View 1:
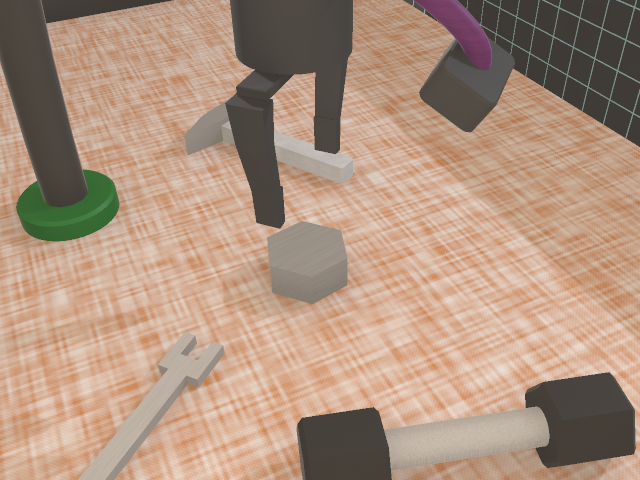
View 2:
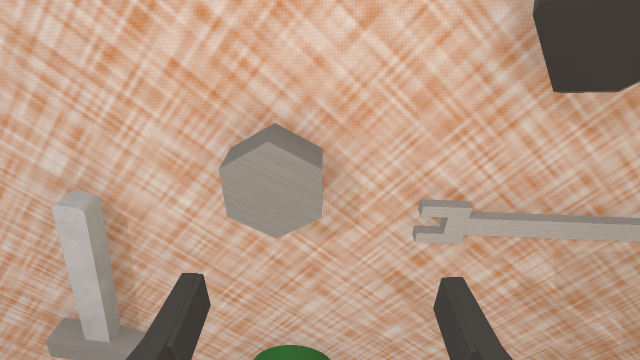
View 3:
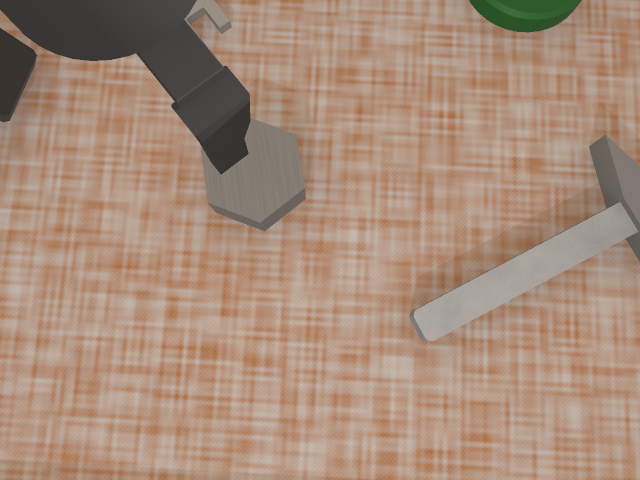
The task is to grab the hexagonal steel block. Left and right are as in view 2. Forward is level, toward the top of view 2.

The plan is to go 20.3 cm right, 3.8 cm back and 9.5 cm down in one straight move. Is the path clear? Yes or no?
Yes
